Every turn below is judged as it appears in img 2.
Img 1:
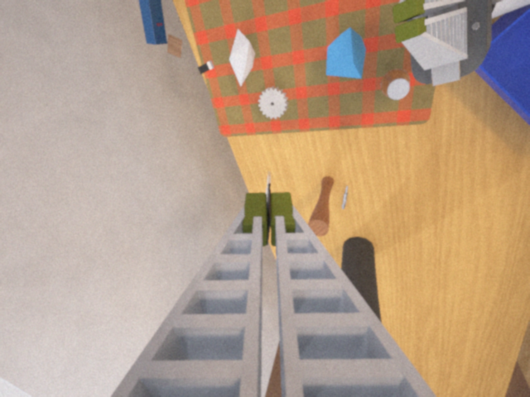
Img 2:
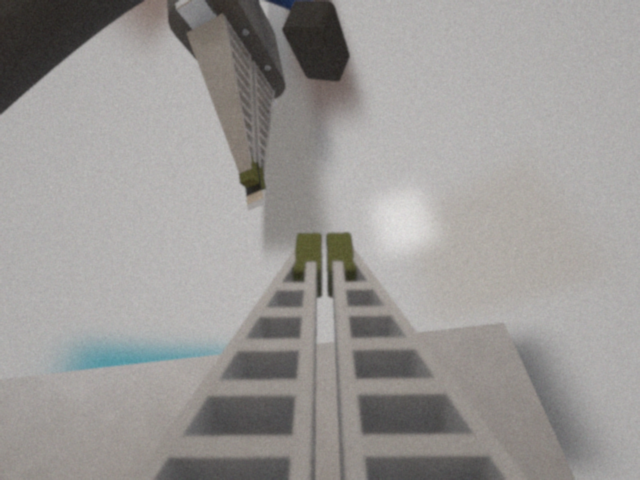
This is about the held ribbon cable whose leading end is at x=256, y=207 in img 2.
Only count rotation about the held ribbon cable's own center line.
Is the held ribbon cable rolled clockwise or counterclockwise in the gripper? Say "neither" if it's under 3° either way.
counterclockwise
